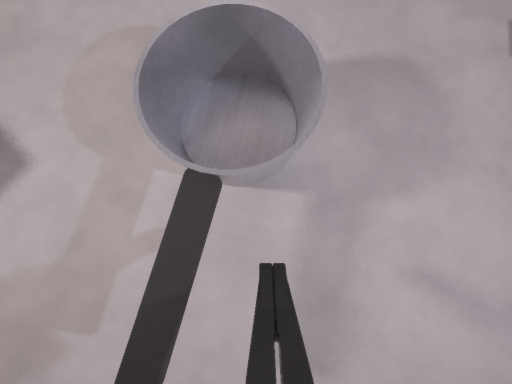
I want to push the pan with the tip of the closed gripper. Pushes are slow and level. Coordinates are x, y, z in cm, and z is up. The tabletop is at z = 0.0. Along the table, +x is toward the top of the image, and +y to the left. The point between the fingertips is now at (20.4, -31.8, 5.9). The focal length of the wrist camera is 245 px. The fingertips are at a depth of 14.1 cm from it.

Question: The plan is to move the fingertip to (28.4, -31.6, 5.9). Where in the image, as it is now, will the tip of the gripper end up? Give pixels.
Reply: (267, 136)

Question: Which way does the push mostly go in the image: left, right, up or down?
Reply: up

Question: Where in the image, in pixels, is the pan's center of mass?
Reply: (232, 122)

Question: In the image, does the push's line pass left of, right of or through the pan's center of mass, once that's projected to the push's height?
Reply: Right of it

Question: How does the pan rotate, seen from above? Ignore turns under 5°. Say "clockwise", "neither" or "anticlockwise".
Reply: anticlockwise

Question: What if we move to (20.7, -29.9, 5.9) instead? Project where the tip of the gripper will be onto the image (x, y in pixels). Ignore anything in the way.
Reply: (239, 260)

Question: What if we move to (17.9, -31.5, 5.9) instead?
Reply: (266, 313)
